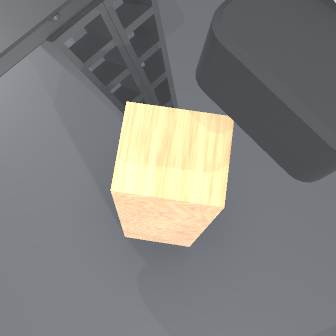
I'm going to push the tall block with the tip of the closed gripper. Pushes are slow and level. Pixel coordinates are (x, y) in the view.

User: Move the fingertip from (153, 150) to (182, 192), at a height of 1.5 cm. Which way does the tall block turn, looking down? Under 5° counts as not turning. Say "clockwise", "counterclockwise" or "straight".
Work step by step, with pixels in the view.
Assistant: In the view, it goes mostly down.
The center of mass is at (165, 192). Projected to the push's height, it's at (162, 209).
The push's line passes right of the center of mass.
Pushing down, right of the center of mass, turns it clockwise.
Answer: clockwise
